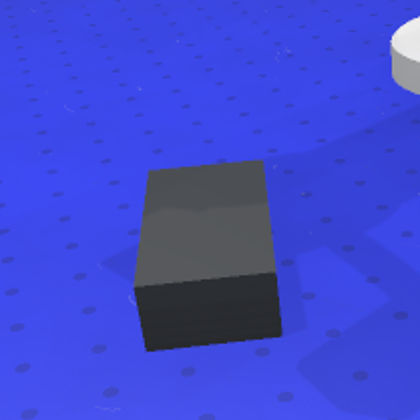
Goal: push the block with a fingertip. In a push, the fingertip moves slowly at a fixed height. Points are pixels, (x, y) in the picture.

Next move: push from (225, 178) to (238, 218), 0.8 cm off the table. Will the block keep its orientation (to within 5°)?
No
